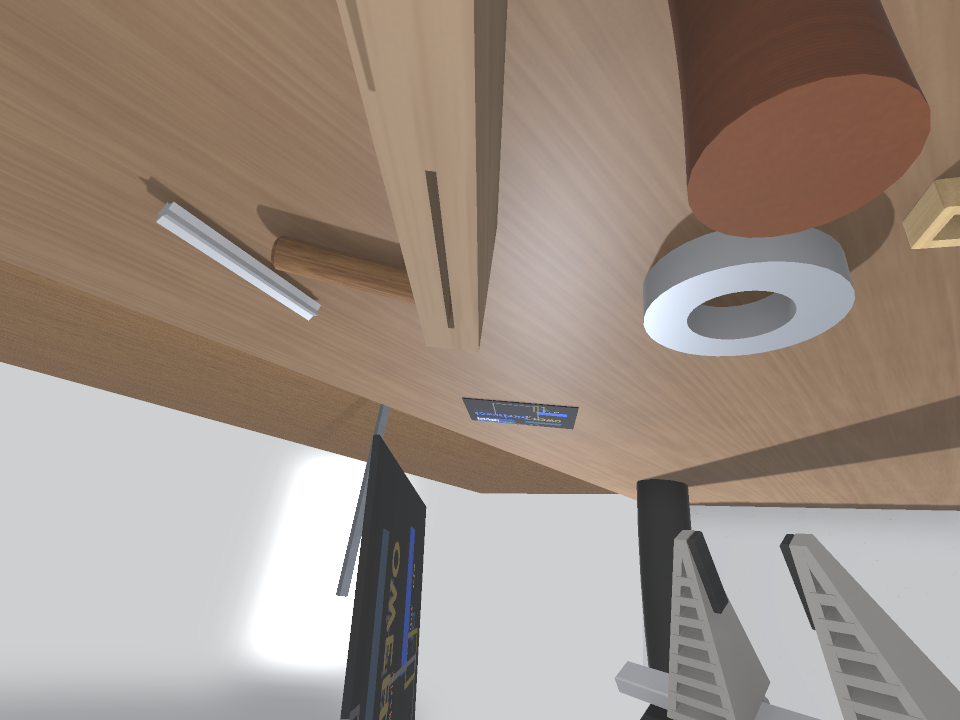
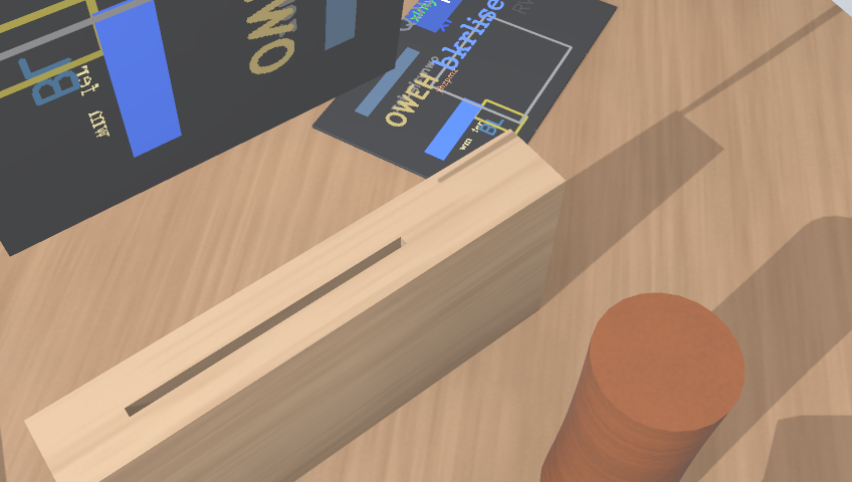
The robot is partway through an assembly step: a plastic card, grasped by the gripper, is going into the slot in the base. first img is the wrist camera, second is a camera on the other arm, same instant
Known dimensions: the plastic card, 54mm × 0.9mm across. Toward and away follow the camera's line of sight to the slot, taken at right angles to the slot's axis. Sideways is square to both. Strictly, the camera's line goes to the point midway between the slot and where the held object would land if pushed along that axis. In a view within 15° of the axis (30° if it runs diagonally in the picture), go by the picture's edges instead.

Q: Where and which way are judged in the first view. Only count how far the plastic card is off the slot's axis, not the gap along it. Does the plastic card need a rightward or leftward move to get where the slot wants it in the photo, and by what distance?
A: Leftward, 1 mm
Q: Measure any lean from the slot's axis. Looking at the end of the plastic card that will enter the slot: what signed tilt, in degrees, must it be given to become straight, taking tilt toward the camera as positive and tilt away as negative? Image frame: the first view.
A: 5°
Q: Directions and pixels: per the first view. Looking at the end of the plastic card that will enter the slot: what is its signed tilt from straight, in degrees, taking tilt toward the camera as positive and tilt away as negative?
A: -5°
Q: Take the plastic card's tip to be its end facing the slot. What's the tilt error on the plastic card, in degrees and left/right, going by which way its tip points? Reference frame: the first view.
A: 7° left
